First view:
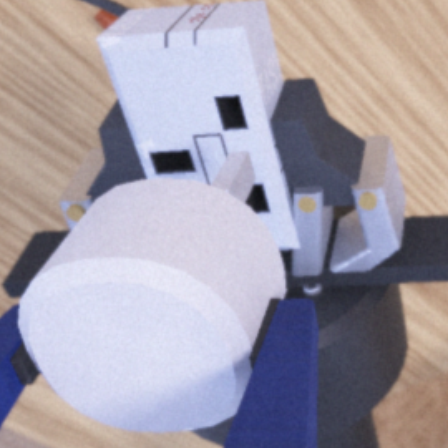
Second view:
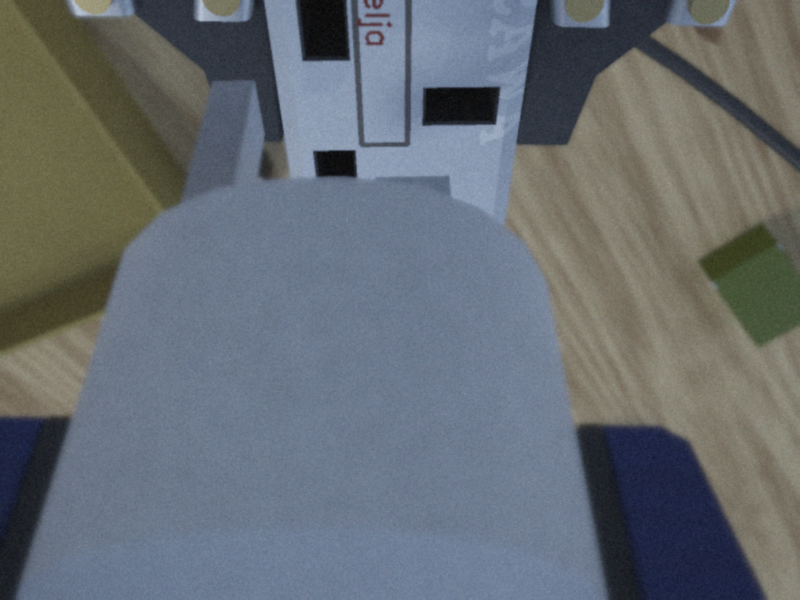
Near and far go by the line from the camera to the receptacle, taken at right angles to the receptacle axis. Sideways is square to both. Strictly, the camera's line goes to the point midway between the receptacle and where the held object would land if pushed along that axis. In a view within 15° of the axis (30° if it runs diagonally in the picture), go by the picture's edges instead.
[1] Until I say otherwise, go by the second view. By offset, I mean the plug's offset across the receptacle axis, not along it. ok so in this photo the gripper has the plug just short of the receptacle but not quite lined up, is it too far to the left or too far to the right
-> too far to the left
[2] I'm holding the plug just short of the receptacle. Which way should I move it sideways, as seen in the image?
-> Right.
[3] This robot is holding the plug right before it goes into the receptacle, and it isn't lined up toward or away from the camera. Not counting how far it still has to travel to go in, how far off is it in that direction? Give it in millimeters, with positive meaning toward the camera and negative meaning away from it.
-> +3.2 mm
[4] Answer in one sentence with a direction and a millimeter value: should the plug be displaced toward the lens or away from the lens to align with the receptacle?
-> It should be displaced 3.2 mm away from the lens.
